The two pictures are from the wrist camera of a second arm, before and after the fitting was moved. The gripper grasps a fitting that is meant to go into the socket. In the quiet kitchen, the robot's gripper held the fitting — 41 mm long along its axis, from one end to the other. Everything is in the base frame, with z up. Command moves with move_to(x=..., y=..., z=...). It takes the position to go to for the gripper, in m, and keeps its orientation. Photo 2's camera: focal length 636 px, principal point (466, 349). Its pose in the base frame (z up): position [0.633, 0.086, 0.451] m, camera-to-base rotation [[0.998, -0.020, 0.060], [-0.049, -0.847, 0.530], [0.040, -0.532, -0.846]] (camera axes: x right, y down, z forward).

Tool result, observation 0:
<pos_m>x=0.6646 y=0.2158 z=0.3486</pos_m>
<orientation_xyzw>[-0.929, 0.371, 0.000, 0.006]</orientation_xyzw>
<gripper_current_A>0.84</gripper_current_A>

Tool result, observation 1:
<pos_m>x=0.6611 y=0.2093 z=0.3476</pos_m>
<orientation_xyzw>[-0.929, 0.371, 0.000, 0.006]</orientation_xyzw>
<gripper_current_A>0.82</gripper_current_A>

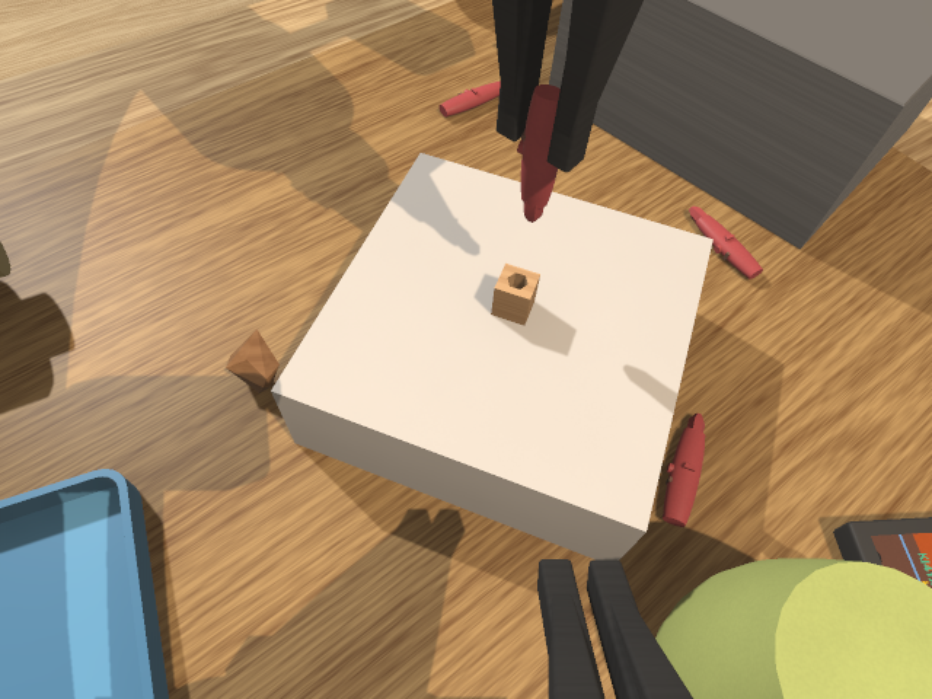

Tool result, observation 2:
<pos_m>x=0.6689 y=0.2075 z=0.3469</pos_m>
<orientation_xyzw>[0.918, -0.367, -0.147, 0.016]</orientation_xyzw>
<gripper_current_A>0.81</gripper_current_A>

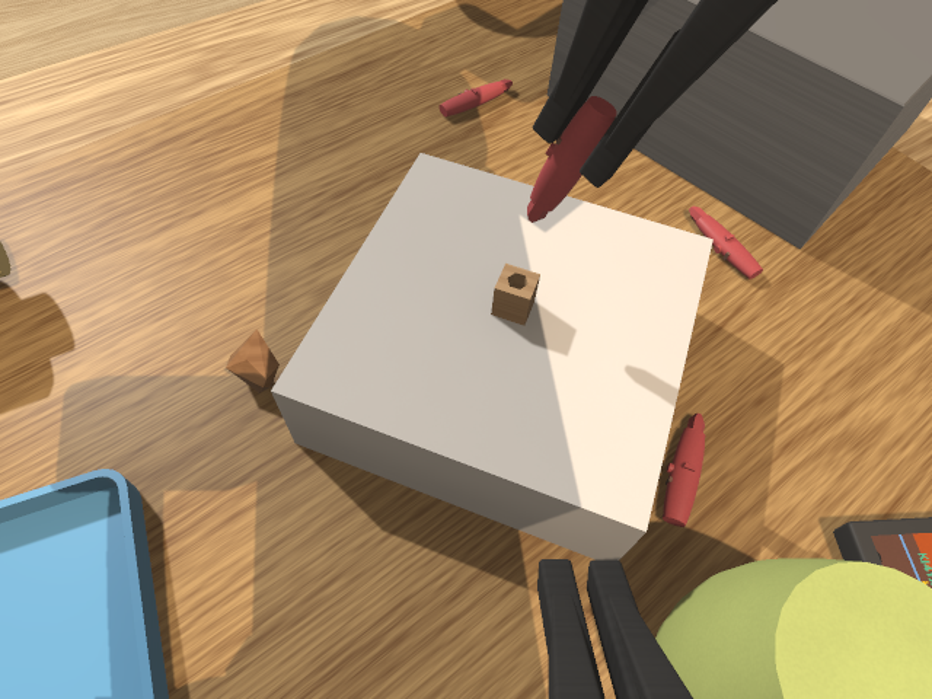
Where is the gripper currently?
x=0.6689 y=0.2075 z=0.3469
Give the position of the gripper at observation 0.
x=0.6646 y=0.2158 z=0.3486
